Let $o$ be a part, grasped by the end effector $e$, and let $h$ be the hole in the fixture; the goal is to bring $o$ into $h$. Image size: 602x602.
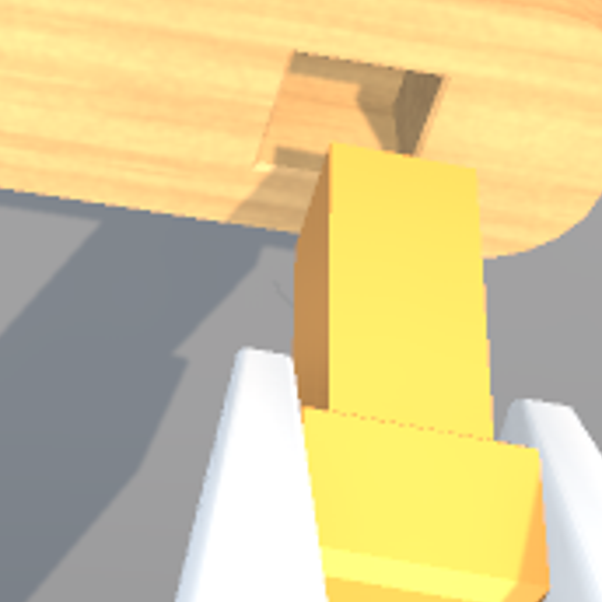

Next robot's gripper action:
Tilt the part's tail end 3° right, pivoting on its tip. Move the part 2 mm left and 4 mm closer to the camera. Then slide it straight in.

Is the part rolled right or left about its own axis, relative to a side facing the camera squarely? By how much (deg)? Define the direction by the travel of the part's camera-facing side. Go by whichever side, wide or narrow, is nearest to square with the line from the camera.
Right, 16°
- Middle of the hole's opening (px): [349, 124]
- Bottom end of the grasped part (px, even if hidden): [384, 201]
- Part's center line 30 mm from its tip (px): [390, 566]
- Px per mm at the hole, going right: 15.3
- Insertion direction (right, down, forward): [0.00, -0.67, 0.74]
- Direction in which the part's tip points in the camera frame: [0.06, -0.65, 0.76]
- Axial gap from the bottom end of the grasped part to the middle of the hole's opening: 3 mm
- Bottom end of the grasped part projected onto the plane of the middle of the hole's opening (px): [381, 170]
